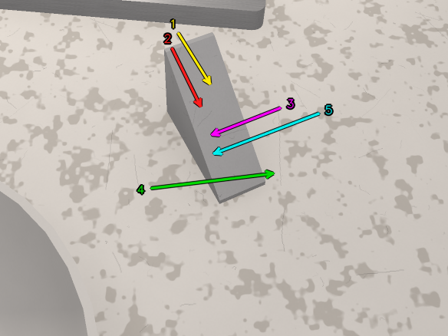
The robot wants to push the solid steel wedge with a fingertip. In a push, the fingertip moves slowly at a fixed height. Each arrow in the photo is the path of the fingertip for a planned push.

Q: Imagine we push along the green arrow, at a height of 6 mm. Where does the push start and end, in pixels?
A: From (151, 188) to (272, 173)

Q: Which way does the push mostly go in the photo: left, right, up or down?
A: right

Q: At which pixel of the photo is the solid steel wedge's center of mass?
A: (207, 114)

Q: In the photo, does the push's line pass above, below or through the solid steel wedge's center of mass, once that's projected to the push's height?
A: Below it

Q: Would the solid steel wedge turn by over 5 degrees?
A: Yes
